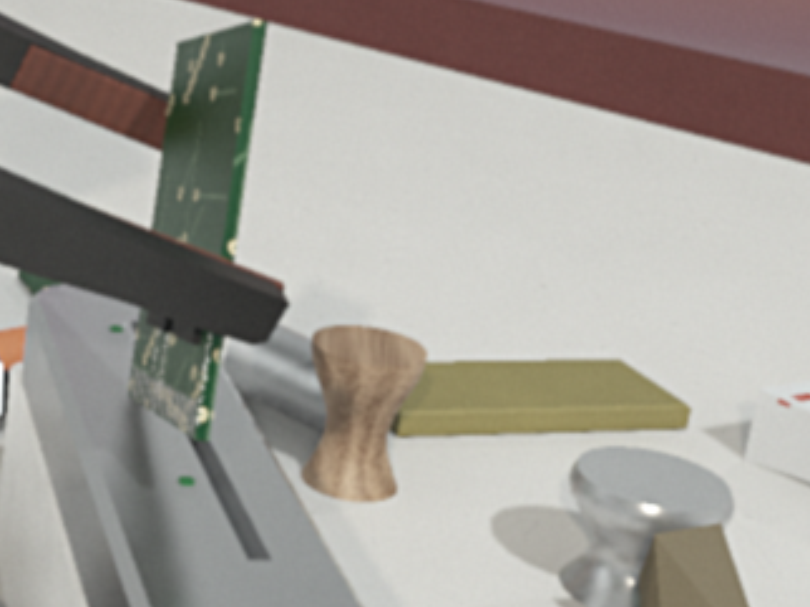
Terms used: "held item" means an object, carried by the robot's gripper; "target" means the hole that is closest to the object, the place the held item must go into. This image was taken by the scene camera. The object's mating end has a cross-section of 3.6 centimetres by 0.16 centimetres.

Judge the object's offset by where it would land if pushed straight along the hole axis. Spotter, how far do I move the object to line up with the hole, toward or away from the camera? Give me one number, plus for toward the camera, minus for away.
+5.7 mm

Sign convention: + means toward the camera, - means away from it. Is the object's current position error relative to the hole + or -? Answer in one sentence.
The error is -.

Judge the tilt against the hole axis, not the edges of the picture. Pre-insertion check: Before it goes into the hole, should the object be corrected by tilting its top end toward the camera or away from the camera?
Its top end should be tilted 16° toward the camera.

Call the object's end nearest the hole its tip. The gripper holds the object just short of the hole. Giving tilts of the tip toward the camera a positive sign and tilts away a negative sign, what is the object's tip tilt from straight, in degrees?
+16°

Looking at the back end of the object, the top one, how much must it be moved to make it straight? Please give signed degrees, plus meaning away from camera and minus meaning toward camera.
-16°

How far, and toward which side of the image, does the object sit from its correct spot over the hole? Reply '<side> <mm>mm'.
left 7.4mm

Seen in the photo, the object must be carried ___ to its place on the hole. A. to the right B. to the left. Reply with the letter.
A
